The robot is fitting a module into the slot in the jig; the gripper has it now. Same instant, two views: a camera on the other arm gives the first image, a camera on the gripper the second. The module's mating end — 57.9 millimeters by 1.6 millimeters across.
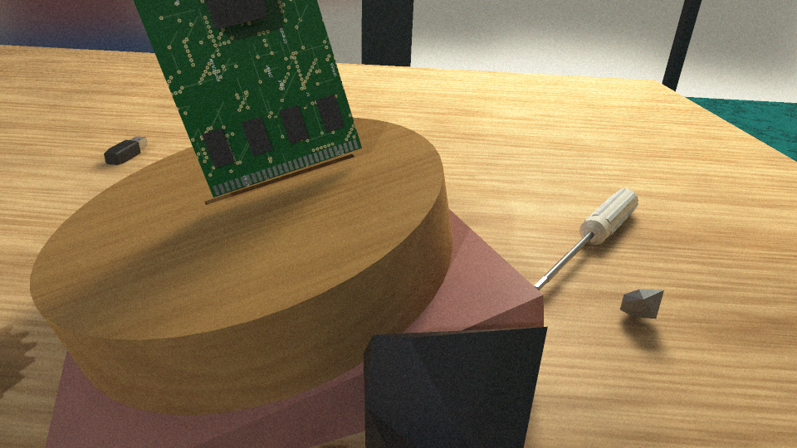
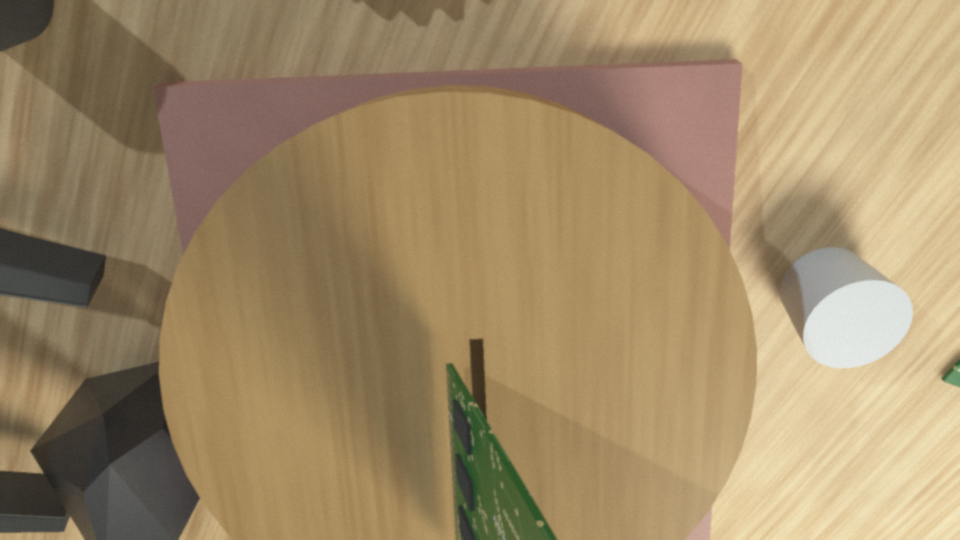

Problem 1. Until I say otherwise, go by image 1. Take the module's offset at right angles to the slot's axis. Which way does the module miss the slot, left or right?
right
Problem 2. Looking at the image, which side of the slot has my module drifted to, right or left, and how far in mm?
Right, 4 mm
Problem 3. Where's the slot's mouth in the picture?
(281, 178)
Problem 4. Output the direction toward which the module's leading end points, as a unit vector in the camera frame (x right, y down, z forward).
[0.27, 0.92, 0.29]
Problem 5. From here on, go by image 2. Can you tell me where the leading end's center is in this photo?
(454, 468)
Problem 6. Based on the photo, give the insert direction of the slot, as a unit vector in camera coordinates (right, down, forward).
[-0.02, -0.30, 0.96]
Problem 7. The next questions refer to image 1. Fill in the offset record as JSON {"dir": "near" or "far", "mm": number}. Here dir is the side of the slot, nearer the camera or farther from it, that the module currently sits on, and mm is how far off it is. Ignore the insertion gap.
{"dir": "near", "mm": 7}
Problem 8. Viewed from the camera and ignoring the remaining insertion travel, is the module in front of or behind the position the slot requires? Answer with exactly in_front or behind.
in_front
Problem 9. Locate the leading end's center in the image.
(290, 171)
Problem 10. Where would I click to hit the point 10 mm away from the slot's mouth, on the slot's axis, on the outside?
(274, 155)
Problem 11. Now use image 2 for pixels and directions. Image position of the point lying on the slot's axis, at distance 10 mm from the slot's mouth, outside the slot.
(481, 469)
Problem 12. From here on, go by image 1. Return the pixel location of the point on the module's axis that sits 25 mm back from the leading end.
(267, 106)
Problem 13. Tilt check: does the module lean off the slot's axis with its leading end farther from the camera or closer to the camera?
Closer
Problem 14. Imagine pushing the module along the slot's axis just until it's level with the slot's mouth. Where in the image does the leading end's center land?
(293, 182)
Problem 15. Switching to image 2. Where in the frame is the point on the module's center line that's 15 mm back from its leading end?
(470, 504)
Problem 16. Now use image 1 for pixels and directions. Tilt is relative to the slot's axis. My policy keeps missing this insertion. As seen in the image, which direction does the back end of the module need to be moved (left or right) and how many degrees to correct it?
Right, 2.0 degrees
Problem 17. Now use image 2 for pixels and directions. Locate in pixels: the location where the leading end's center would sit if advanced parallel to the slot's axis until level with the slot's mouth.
(455, 458)
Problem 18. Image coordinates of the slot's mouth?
(481, 446)
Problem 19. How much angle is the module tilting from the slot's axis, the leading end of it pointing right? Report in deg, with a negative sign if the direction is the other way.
-15.6
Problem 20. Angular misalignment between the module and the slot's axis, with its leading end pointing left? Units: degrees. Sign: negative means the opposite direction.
15.6
